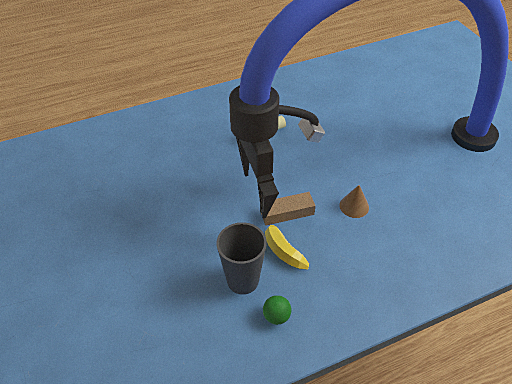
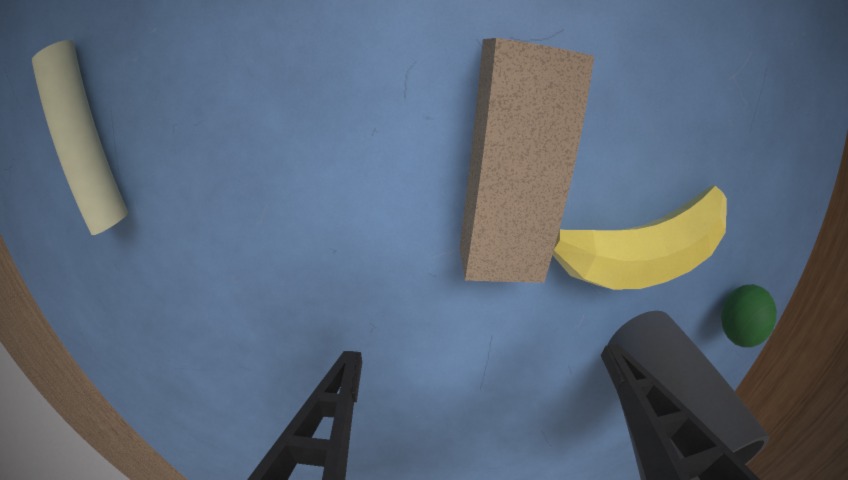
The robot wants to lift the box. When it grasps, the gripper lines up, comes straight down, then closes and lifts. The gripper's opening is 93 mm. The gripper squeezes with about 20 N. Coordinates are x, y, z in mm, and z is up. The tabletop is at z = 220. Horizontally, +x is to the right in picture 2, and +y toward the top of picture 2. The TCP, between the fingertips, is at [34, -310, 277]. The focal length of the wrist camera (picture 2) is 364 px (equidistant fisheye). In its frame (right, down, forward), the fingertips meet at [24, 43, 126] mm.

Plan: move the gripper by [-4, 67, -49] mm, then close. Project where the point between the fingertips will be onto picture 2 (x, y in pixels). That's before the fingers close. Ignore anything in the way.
[474, 136]

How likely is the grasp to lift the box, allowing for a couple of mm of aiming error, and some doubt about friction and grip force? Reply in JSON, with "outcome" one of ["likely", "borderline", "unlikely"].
{"outcome": "likely"}

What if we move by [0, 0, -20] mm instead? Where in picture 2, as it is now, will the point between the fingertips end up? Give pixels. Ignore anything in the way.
[482, 321]

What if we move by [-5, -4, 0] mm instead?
[475, 366]
